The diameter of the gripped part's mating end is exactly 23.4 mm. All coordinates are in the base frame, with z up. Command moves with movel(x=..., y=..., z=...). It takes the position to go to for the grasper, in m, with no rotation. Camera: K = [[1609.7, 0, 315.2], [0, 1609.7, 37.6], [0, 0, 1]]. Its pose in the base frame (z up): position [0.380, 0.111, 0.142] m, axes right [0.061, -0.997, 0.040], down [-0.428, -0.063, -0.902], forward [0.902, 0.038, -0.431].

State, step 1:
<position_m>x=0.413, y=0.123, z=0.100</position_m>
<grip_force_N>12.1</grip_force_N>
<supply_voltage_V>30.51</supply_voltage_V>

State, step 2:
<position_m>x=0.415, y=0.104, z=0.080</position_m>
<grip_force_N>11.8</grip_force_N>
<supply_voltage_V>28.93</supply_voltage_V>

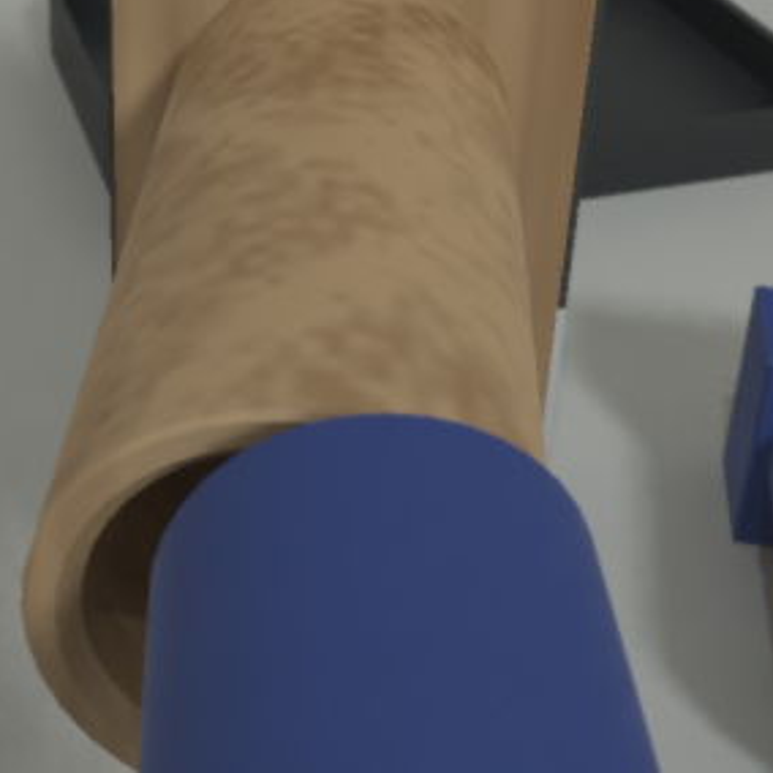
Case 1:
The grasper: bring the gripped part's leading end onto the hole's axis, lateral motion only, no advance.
movel(x=0.415, y=0.108, z=0.074)

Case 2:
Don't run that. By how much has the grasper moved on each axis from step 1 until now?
x=0.002, y=-0.019, z=-0.020
